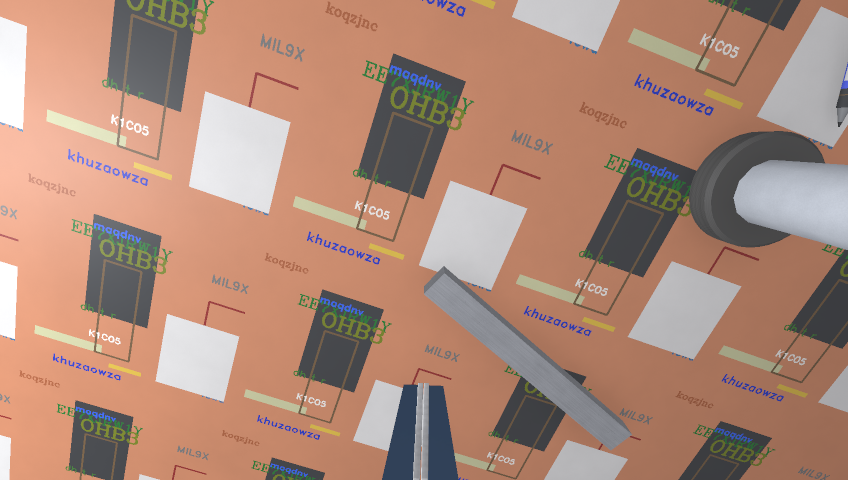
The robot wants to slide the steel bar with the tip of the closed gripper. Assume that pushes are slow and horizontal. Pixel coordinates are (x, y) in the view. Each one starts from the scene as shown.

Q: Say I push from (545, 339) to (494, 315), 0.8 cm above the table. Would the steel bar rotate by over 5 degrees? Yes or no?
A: No

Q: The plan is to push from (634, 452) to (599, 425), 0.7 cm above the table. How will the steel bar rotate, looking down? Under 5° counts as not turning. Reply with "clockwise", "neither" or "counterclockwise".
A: neither

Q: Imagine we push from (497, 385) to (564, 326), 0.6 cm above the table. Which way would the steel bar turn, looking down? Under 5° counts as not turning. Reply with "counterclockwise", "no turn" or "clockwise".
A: clockwise

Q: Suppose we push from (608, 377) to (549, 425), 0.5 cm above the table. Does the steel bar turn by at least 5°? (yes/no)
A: yes

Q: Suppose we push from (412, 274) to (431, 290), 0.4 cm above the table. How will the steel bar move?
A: It slides along with almost no turn.
